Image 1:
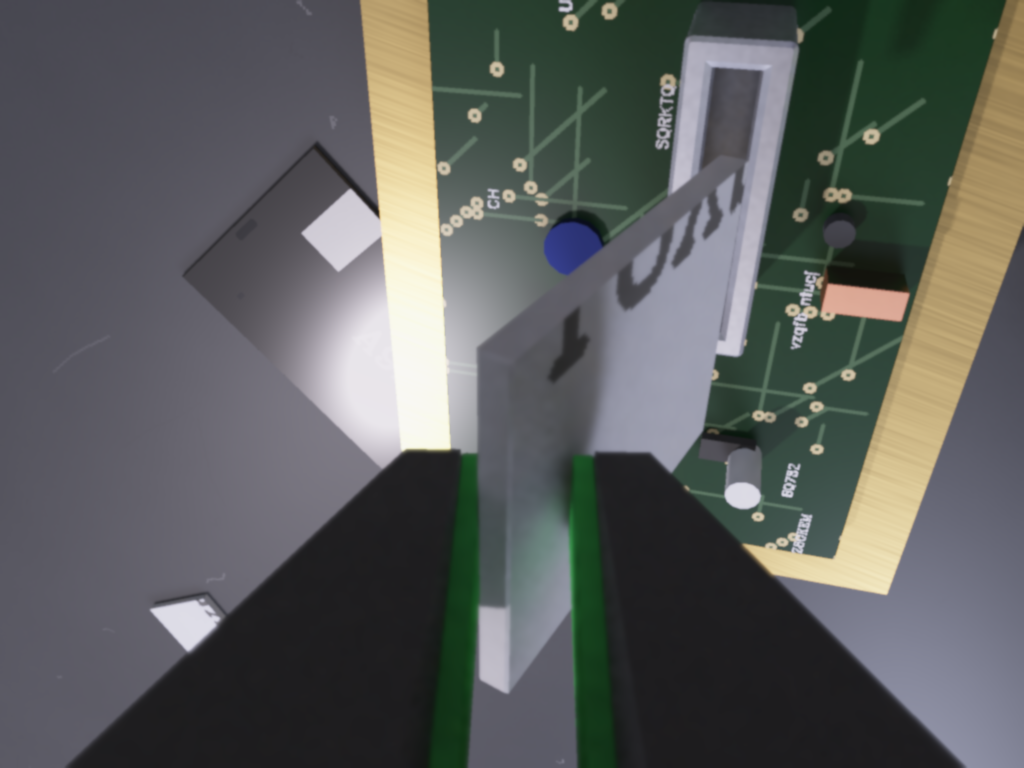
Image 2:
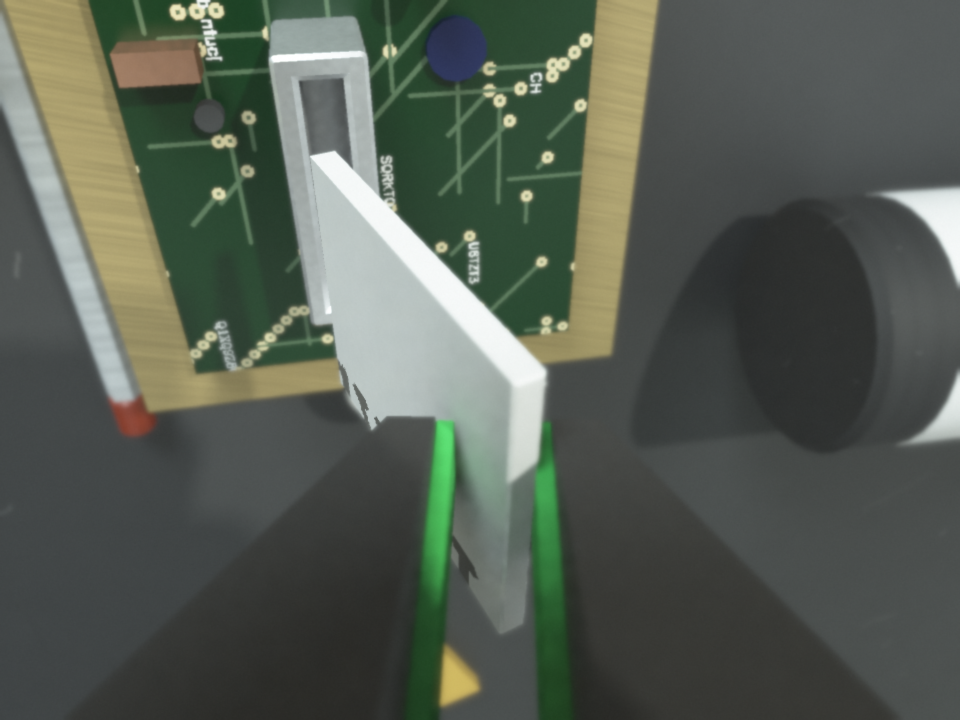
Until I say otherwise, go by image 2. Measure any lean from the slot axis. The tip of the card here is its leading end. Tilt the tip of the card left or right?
Right
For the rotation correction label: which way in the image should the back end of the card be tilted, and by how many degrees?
Left, 18°
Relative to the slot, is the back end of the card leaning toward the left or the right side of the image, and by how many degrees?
Toward the right side, 18 degrees
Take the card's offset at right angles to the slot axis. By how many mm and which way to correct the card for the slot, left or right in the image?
0.7 mm right
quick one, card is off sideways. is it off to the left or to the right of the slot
to the left
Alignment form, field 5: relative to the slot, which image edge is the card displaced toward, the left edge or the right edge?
Left edge
